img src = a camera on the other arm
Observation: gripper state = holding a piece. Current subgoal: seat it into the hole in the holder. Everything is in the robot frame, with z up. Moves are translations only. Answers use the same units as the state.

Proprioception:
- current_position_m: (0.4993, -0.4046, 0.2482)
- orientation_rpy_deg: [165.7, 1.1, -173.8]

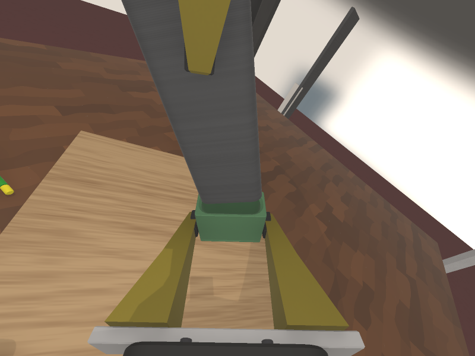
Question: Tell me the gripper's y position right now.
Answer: -0.4046 m
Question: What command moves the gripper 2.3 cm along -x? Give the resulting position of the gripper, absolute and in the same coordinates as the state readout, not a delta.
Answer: (0.4763, -0.4046, 0.2482)
